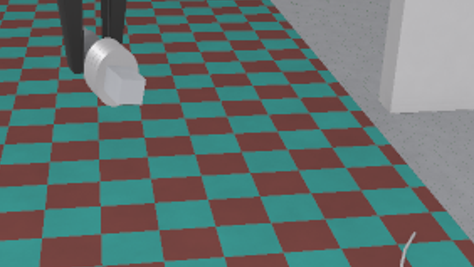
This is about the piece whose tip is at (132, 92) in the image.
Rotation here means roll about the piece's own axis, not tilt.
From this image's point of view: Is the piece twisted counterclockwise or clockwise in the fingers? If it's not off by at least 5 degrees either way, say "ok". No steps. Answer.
Clockwise
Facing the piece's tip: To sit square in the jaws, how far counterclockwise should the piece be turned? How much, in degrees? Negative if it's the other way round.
9
